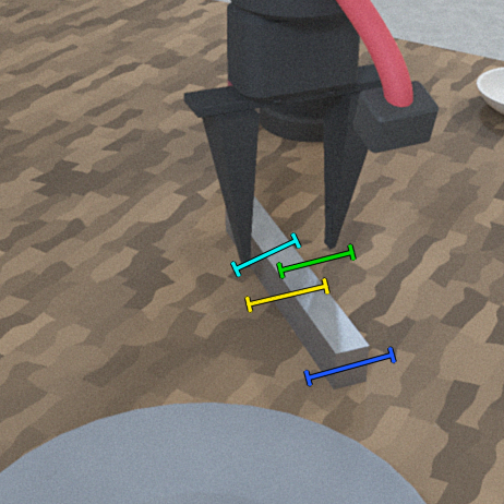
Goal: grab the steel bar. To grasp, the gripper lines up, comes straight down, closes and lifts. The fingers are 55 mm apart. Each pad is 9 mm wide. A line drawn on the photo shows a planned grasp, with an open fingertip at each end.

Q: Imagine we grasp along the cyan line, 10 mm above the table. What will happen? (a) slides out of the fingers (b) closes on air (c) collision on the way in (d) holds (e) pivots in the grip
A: e
